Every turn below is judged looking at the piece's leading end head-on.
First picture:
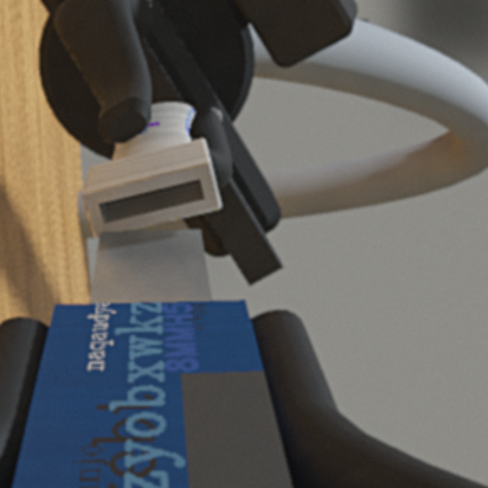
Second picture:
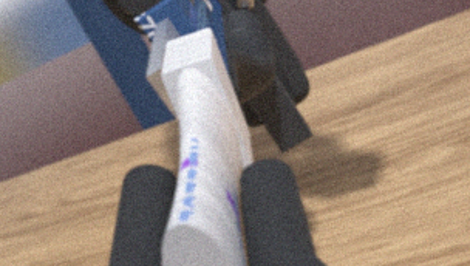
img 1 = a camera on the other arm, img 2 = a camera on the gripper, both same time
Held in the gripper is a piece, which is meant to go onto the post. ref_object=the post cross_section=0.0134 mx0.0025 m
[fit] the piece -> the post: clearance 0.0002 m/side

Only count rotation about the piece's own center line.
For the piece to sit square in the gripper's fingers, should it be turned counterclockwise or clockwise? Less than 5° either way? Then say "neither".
counterclockwise
